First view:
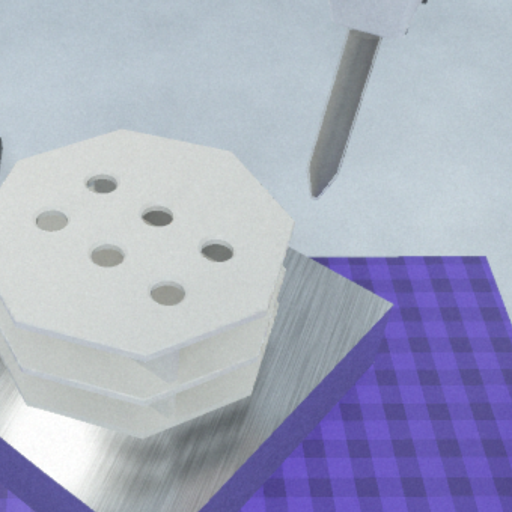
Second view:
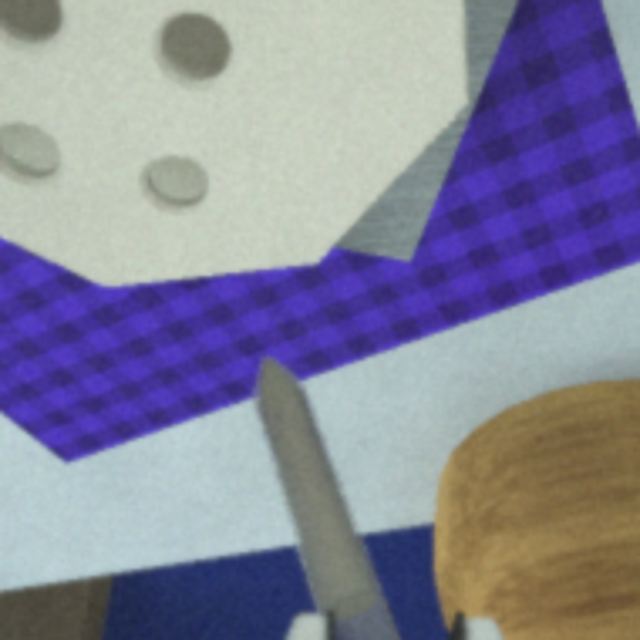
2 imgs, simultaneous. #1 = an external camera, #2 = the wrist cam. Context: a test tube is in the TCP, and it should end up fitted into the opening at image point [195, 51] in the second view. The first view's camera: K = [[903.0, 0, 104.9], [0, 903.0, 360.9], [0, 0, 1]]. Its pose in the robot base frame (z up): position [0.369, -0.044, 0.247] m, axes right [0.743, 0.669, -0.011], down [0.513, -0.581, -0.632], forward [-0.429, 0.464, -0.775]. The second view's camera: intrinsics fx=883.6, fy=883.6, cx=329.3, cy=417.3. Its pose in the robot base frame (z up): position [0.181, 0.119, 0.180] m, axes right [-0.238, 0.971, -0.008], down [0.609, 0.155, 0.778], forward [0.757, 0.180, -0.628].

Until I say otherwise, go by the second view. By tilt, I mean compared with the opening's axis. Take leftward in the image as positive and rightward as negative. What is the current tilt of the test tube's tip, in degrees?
17.0°

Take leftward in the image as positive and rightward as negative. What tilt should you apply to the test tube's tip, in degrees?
-17.0°

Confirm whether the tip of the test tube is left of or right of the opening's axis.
Right

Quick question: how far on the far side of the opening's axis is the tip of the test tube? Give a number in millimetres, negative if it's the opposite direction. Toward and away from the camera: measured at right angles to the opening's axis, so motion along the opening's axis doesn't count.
40.4

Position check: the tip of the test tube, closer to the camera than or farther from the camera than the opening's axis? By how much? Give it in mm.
Farther, 40.4 mm
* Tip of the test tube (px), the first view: (314, 198)
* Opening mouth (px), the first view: (157, 213)
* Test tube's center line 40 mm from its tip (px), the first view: (359, 50)
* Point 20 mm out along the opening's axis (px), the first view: (160, 158)
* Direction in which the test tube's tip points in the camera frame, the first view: [-0.14, 0.80, 0.58]
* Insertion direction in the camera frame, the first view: [0.01, 0.63, 0.78]
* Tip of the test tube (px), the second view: (267, 360)
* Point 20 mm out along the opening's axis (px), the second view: (178, 138)
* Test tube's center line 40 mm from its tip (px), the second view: (342, 578)
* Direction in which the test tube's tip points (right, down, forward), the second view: [-0.29, -0.76, 0.59]
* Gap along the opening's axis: 16.5 mm
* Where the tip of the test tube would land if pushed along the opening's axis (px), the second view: (272, 289)
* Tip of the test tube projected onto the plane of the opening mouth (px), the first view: (304, 243)

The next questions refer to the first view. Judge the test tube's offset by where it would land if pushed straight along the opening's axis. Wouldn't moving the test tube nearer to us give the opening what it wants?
No

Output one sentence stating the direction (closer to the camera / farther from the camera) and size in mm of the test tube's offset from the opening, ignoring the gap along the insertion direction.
The test tube is 5.7 mm closer to the camera.
